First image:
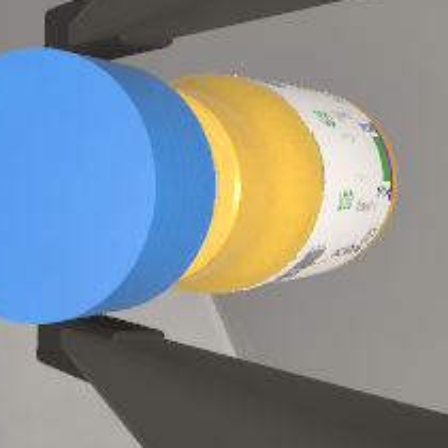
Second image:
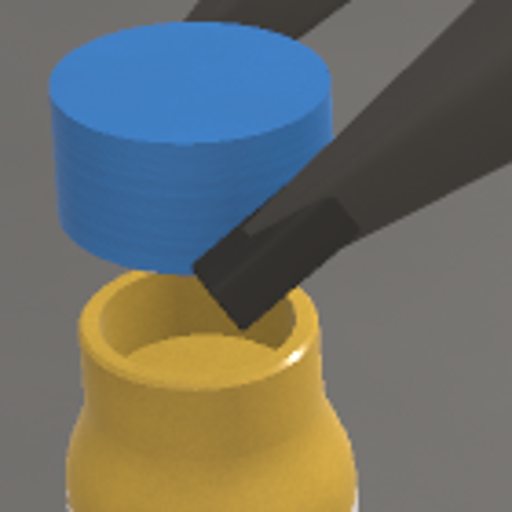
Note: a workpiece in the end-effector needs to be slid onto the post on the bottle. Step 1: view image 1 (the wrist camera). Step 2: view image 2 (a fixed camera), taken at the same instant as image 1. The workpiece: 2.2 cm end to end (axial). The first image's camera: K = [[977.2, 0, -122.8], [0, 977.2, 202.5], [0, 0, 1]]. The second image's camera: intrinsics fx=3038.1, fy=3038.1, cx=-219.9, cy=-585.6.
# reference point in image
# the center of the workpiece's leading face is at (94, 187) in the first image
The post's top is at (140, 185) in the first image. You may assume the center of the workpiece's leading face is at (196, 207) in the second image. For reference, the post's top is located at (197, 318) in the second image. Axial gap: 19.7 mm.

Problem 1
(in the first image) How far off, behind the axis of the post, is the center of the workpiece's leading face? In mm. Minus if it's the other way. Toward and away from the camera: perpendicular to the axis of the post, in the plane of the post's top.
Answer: -1
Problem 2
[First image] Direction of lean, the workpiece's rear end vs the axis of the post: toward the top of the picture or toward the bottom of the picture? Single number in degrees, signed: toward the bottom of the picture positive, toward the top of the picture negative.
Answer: -1
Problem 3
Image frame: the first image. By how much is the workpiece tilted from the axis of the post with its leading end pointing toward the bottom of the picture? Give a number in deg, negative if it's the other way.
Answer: +1
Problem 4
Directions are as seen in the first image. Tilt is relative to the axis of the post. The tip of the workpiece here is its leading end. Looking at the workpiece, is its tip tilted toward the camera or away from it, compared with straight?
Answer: away
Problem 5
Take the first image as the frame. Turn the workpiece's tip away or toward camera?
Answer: toward
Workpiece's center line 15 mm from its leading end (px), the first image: (50, 186)
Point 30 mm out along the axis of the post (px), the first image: (56, 188)
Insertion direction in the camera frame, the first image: [0.68, -0.03, 0.73]
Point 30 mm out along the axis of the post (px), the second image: (183, 151)
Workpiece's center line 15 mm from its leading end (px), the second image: (191, 121)
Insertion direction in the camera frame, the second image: [0.11, 0.96, 0.24]
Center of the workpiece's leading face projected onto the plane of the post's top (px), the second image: (204, 316)
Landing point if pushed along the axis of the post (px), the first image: (147, 186)
